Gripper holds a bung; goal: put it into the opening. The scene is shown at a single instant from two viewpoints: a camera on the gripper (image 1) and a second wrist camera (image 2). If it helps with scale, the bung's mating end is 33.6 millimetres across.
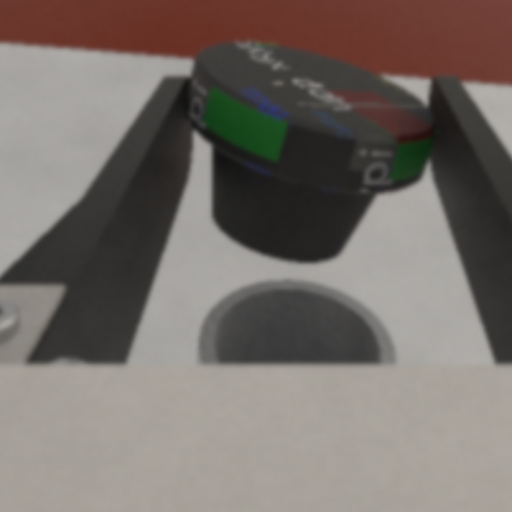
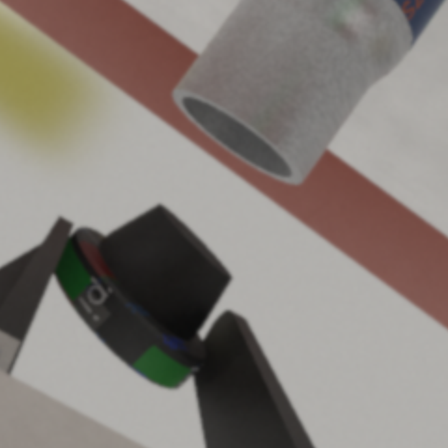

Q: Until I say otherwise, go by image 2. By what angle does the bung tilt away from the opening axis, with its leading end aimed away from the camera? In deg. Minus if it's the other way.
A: -8

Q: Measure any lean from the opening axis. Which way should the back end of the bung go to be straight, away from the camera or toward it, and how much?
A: Toward the camera, 8 degrees.
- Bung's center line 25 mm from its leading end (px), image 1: x=312, y=104
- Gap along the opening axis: 27.2 mm
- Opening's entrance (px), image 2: x=235, y=137
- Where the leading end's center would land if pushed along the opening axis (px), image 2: x=257, y=154

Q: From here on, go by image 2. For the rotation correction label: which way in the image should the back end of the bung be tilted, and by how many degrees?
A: Right, 10°

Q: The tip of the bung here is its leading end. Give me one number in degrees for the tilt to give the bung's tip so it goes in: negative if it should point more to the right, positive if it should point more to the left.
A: +10°
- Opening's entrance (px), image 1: x=298, y=345
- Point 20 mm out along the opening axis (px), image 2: x=189, y=200
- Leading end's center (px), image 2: x=195, y=240
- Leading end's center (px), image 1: x=278, y=226
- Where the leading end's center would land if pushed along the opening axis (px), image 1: x=262, y=341
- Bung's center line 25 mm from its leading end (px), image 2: x=126, y=308
